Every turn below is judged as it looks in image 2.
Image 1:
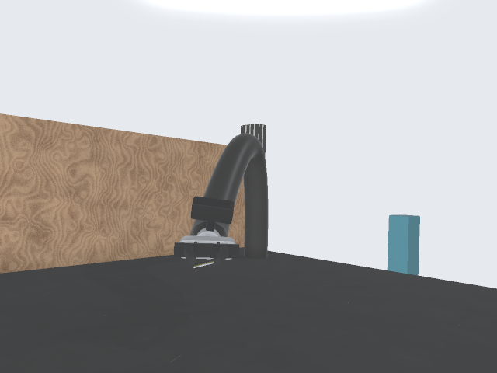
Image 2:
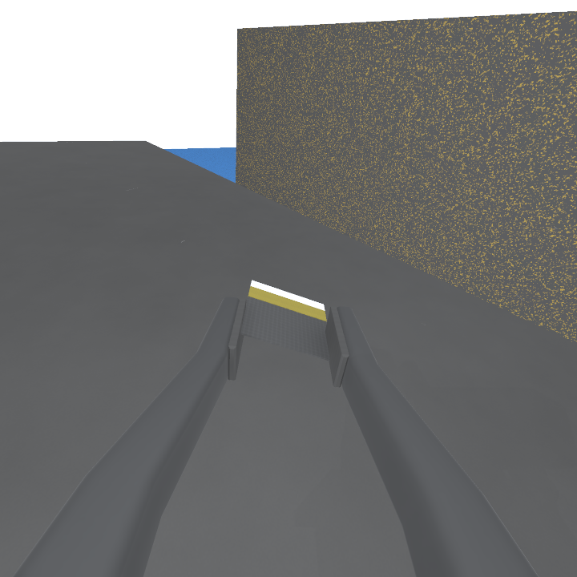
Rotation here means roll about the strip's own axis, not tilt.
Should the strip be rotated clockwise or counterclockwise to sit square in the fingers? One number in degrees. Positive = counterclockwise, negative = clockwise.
+15.4

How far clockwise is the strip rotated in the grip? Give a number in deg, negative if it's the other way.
+15.4
